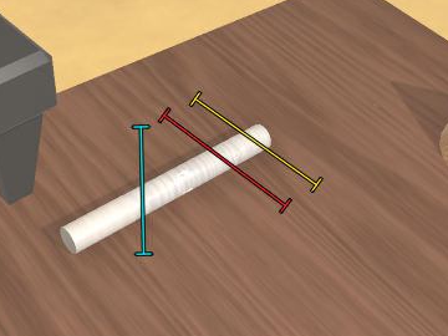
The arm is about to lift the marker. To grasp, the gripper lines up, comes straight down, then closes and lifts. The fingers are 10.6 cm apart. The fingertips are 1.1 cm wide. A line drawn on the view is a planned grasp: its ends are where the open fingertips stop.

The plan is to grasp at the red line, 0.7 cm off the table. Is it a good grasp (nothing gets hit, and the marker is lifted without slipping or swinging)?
Yes
